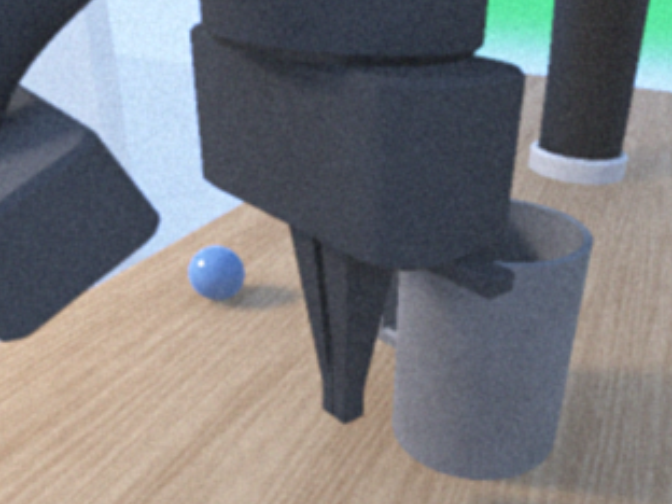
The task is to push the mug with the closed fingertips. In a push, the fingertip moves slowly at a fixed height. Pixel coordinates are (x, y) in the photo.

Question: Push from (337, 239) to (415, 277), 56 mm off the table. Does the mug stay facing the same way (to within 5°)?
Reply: Yes.
